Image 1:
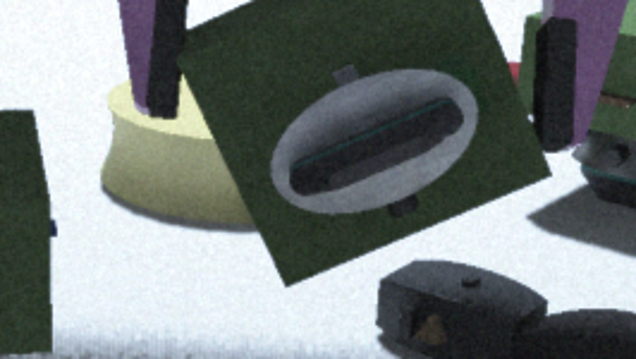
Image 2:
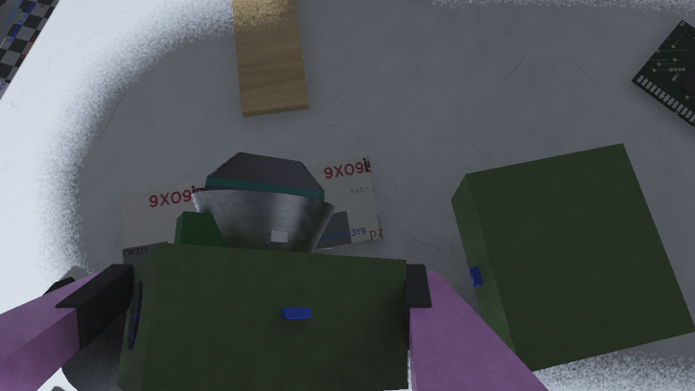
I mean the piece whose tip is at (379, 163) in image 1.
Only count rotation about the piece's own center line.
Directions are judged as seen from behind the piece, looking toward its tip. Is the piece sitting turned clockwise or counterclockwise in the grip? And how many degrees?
Clockwise, 30°
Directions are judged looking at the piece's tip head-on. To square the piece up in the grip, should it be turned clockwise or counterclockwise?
Clockwise
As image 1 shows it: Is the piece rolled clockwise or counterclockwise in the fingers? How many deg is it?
Counterclockwise, 30°
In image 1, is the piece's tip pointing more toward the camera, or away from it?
Toward
